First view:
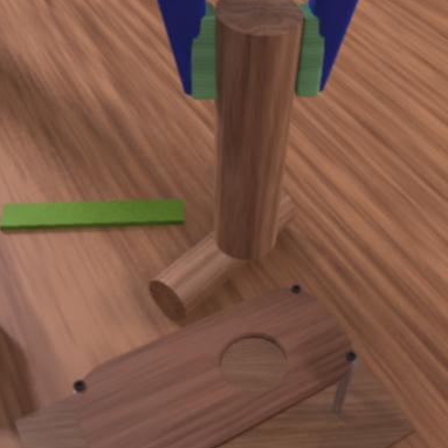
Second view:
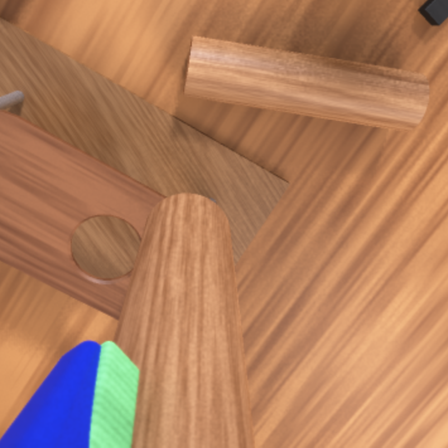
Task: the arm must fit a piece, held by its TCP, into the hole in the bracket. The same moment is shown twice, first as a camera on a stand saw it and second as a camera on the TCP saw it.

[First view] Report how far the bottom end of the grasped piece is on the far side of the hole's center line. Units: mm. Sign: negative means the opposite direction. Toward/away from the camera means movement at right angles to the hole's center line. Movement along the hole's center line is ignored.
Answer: 35.2
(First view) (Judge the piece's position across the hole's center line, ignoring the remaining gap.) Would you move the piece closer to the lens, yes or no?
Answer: Yes
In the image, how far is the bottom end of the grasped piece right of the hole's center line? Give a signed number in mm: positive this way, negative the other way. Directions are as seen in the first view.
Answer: -6.3
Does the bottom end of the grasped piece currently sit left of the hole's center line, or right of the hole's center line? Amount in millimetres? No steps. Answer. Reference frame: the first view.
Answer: 6.3 mm left
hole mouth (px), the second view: (105, 250)
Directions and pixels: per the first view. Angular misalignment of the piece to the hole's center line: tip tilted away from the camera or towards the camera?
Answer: away
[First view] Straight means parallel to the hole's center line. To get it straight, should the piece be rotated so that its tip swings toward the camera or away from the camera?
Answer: Toward the camera
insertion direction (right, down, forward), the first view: [-0.09, 0.69, 0.72]
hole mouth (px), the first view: (254, 360)
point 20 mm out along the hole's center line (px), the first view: (256, 329)
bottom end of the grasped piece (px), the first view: (245, 235)
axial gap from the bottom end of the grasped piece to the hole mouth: 32.7 mm
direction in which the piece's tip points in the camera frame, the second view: [0.06, -0.28, 0.96]
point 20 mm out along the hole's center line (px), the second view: (96, 278)
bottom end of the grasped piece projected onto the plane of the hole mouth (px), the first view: (242, 290)
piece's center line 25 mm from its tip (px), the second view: (183, 282)
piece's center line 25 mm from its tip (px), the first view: (248, 189)
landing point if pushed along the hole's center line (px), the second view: (185, 193)
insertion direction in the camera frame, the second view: [0.00, -0.24, 0.97]
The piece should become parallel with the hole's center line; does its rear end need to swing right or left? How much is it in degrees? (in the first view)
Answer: 0.8 degrees left
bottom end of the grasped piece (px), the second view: (187, 232)
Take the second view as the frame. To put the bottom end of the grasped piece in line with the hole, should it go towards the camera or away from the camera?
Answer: away
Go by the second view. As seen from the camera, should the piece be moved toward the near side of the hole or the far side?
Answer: far
